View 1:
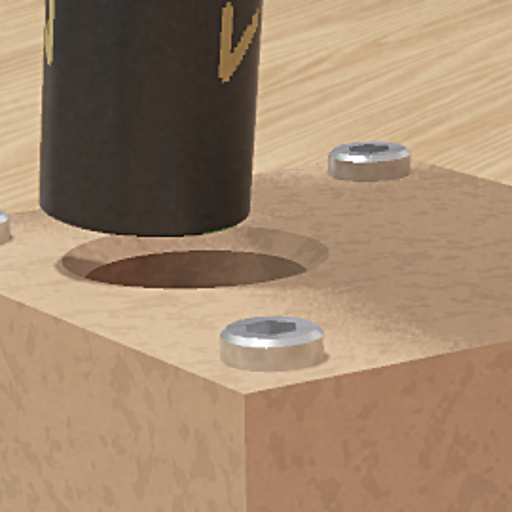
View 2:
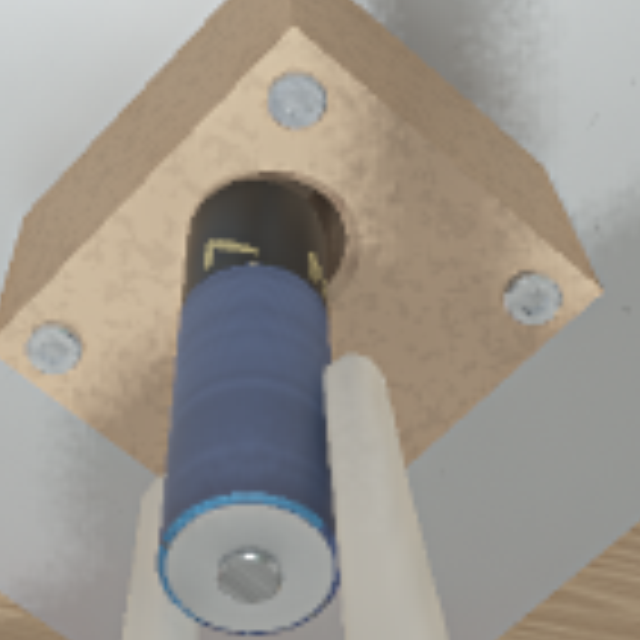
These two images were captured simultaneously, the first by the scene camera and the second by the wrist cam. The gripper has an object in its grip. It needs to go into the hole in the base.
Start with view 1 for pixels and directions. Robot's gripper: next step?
Swing the object's tail end 4° left and 3° farther from the camera, pivoting on its tip. Move the object 3.4 mm right and 1.3 mm farther from the camera. Then guide it straight in.
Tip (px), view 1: x=144, y=211
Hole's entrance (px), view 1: x=195, y=255
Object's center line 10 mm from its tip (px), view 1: x=151, y=64
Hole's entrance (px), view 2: x=275, y=248
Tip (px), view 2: x=255, y=238
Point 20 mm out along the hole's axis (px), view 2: x=281, y=339
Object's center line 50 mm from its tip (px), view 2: x=249, y=569
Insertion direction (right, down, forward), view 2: [0.02, -0.37, 0.93]
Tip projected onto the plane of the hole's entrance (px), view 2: x=254, y=224
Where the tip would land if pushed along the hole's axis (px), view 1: x=145, y=262
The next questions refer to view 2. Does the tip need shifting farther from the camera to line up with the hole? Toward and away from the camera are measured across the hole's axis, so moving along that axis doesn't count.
Yes
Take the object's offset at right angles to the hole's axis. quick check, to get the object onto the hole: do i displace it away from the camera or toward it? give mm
away from the camera, 3.0 mm
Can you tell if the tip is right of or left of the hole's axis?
Left
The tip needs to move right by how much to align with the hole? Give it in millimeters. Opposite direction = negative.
2.1
